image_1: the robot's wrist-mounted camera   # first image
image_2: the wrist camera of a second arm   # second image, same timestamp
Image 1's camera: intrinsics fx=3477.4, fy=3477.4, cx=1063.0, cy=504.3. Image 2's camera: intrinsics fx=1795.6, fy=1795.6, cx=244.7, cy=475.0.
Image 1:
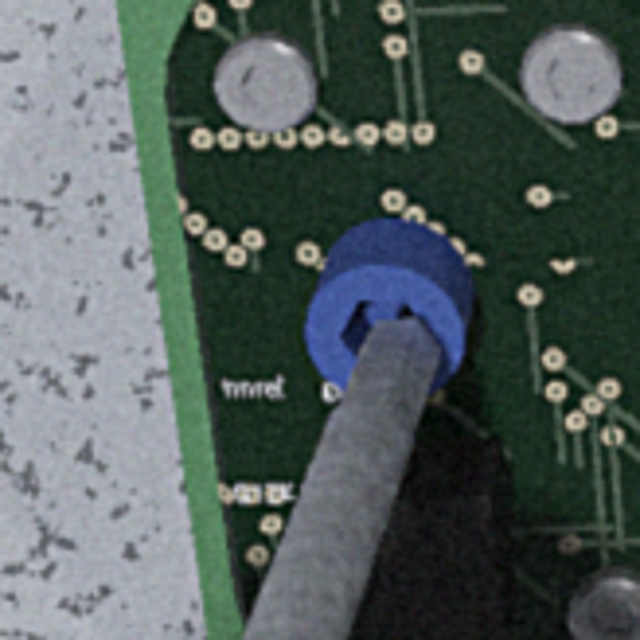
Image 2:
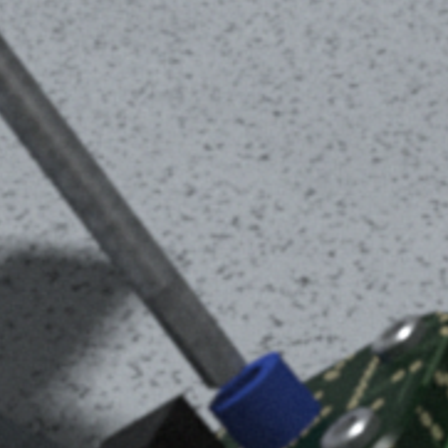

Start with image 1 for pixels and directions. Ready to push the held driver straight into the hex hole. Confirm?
No. Swing the held driver's rear end 2.7° right, pivoting on its leading end. Shift the held driver 0.10 cm left. Then slide it straight in.

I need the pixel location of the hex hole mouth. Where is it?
[385, 335]

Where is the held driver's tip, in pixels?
[401, 349]

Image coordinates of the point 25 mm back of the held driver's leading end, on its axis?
[316, 581]

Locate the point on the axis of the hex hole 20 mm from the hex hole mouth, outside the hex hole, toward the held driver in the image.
[336, 523]

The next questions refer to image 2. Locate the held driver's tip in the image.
[229, 378]

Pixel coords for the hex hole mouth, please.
[243, 381]

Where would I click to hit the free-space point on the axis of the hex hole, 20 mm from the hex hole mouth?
[94, 201]

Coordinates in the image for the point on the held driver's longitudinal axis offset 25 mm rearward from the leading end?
[50, 141]

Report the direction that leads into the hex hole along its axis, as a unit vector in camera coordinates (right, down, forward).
[0.62, 0.73, 0.28]

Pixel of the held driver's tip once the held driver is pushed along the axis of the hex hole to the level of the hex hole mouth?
[237, 388]

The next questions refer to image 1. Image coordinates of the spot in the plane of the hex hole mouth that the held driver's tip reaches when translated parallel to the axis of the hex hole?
[403, 339]
